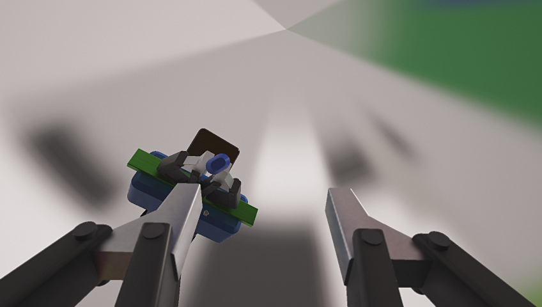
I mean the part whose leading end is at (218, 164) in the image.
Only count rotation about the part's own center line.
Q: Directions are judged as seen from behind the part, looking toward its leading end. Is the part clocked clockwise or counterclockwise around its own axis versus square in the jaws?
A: Counterclockwise

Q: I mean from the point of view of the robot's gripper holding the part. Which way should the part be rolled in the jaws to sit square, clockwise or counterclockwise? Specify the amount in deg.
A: Clockwise, 31°
